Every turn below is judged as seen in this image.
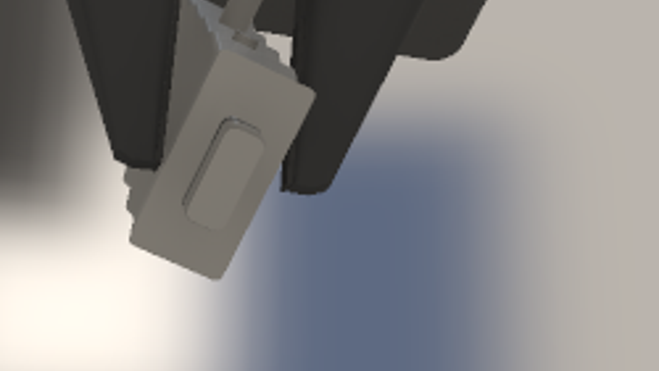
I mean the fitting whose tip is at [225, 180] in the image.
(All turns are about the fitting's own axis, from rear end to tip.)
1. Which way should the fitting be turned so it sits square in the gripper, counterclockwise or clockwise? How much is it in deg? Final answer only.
Counterclockwise, 15°
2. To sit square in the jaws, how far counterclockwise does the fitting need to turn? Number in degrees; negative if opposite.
15
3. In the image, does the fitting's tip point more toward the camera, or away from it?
Toward
